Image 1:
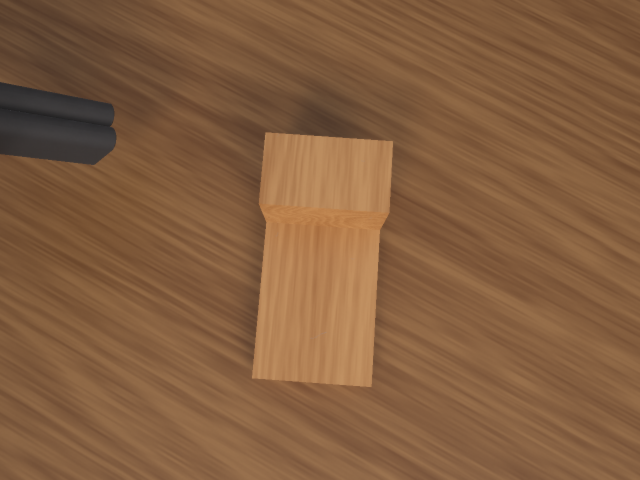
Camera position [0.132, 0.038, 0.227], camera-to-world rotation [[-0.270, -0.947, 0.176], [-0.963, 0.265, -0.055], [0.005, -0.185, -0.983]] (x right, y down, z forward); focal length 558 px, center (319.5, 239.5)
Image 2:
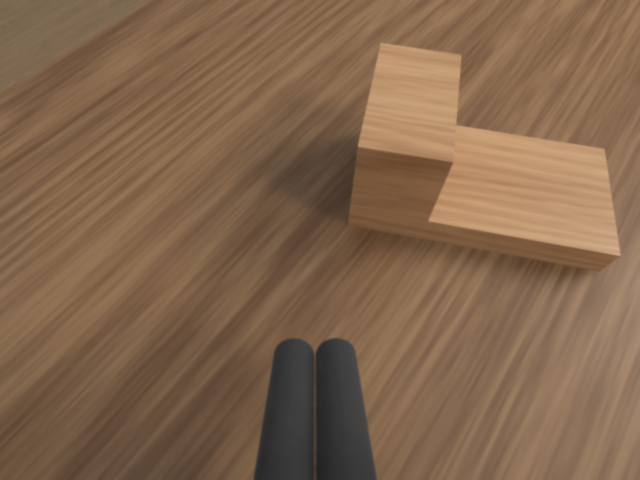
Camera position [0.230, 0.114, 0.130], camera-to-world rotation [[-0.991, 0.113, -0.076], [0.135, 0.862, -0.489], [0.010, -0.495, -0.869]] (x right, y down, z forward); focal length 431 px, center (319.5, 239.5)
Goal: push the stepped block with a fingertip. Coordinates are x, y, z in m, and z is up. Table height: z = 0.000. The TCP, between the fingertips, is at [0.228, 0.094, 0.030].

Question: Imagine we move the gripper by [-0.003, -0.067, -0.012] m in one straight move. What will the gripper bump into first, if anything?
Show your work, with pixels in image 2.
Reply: Path of the gripper's tip: [314, 383] to [298, 178]
Height above the table: 0.030 m to 0.019 m
Nothing is in the way.
Answer: Nothing

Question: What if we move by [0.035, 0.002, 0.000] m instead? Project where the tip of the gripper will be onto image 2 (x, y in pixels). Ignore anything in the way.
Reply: [153, 417]

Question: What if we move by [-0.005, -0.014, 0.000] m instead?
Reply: [327, 322]

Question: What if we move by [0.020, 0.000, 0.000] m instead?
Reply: [224, 395]

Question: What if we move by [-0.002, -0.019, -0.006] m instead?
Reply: [314, 311]
